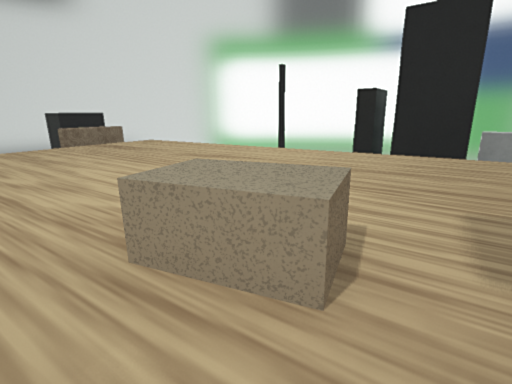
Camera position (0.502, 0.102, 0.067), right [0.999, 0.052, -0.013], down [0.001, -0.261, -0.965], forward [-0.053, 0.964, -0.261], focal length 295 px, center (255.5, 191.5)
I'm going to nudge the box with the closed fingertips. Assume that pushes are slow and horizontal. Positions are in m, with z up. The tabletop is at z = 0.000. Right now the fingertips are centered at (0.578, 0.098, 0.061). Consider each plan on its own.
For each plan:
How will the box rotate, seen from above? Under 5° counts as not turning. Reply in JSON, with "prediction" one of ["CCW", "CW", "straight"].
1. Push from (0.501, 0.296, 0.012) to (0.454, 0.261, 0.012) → {"prediction": "CCW"}
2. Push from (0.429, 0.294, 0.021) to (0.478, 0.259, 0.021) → {"prediction": "CW"}
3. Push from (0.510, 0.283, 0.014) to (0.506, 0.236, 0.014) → {"prediction": "CW"}
